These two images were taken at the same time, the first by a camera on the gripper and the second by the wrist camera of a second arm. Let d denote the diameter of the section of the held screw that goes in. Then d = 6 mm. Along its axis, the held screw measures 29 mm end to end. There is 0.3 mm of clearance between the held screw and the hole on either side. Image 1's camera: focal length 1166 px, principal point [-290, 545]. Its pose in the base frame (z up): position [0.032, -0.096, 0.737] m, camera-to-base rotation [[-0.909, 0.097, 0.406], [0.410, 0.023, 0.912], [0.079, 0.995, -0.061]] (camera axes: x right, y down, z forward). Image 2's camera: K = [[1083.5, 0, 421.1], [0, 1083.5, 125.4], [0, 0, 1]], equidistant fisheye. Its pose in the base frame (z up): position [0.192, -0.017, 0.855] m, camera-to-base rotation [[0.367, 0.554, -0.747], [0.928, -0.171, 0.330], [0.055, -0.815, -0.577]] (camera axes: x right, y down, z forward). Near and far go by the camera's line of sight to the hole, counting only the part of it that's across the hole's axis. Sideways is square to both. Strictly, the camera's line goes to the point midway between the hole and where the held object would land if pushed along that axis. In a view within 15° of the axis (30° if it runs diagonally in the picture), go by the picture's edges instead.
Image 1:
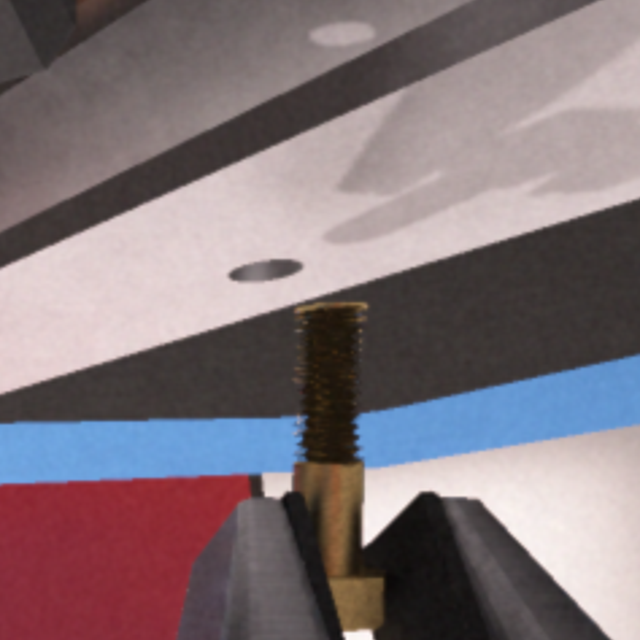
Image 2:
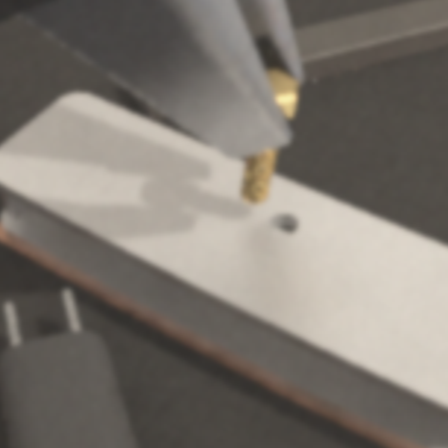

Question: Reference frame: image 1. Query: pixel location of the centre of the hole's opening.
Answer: [265, 271]
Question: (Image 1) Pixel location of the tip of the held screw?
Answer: [330, 304]
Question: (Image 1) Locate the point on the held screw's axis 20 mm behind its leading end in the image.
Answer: [327, 526]
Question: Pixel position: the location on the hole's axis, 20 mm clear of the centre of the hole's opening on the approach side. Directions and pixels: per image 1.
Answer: [275, 478]
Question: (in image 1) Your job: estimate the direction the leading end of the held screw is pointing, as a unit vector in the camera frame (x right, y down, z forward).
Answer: [-0.04, -0.99, -0.11]
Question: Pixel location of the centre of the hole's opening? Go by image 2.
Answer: [283, 224]
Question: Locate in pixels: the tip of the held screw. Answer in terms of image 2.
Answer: [253, 195]
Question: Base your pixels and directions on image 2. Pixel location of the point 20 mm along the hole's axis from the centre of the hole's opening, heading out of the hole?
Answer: [275, 151]
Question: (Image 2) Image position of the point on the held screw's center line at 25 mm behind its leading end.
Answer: [270, 100]
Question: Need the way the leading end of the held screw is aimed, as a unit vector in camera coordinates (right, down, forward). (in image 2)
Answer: [-0.22, 0.77, 0.60]
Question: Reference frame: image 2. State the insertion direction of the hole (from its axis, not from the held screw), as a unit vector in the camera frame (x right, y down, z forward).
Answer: [-0.01, 0.77, 0.64]
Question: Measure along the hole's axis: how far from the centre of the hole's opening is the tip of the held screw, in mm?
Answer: 5 mm
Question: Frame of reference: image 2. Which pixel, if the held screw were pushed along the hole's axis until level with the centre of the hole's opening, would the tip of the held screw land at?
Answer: [256, 213]
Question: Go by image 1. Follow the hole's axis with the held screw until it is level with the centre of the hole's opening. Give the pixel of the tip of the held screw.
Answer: [327, 248]
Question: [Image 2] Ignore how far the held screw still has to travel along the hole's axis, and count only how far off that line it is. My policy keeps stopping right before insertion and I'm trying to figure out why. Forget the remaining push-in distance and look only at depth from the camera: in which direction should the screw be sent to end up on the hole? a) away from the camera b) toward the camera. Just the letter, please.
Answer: b
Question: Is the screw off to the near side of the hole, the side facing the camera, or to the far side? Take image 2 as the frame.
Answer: far
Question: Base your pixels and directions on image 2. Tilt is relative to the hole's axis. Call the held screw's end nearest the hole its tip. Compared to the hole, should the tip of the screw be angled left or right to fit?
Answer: Right.
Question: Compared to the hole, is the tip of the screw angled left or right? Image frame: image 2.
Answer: Left.
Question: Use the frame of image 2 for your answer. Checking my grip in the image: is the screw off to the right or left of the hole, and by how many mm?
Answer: Left, 5 mm
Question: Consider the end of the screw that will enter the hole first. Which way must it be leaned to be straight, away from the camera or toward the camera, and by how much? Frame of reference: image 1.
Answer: Away from the camera, 12°
